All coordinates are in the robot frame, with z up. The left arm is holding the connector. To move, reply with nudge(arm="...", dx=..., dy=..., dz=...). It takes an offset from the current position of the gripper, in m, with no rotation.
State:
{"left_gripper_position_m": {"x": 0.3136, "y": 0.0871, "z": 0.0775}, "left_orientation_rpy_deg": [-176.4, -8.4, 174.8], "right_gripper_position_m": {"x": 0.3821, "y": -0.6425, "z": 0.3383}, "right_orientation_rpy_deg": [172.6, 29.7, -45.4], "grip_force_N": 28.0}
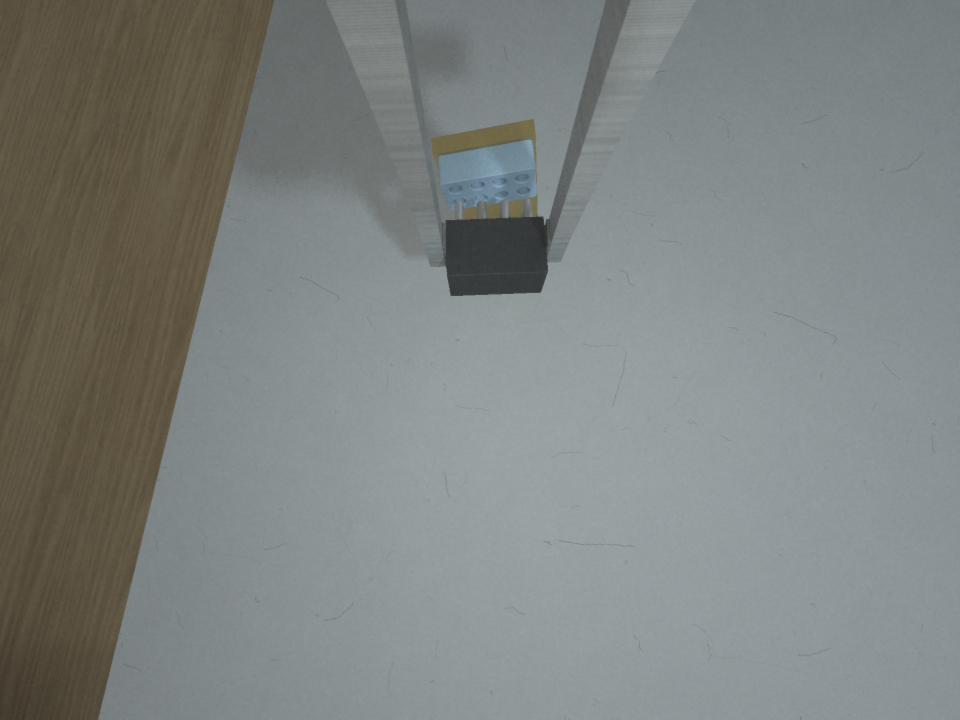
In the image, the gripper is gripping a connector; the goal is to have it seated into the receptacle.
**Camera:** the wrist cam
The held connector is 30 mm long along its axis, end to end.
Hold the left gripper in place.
nudge(arm="left", dx=0.0000, dy=0.0000, dz=0.0000)
